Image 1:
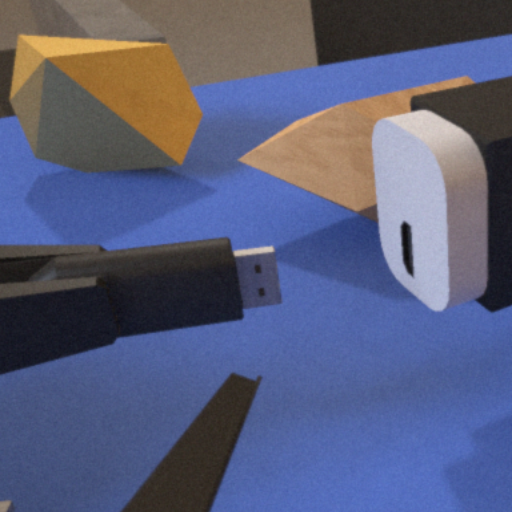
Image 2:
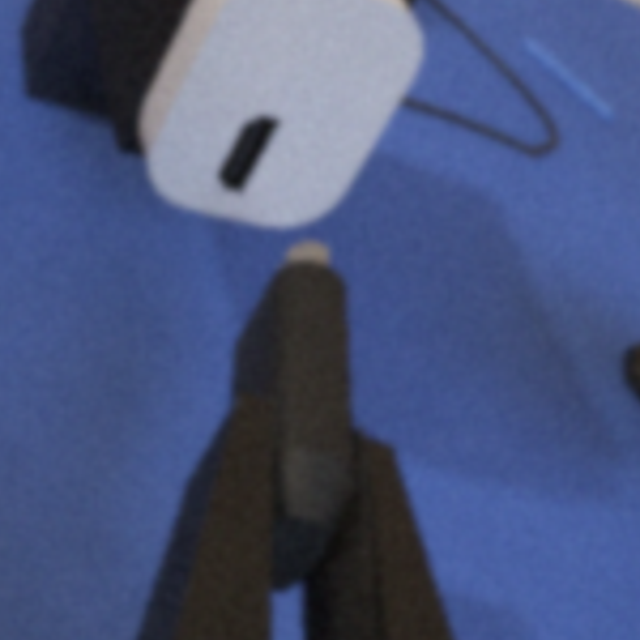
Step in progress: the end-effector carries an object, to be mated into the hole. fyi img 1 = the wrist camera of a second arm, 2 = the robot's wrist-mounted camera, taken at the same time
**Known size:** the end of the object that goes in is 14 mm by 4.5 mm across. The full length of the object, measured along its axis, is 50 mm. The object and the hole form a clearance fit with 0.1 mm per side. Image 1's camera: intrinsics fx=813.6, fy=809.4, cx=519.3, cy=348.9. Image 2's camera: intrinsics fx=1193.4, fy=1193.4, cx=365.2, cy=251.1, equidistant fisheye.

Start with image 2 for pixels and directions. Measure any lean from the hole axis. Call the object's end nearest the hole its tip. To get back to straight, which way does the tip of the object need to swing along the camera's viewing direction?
Toward the camera
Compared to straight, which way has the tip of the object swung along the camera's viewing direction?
Away from the camera
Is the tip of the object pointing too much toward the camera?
No
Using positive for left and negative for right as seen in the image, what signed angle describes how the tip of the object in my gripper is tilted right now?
-11°
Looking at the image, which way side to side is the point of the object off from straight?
Right
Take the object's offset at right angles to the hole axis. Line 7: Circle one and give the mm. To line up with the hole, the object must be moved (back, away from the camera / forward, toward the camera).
Back, away from the camera, 3 mm
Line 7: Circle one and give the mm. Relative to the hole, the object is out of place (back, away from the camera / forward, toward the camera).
Forward, toward the camera, 3 mm
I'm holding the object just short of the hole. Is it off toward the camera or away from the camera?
It's off toward the camera.
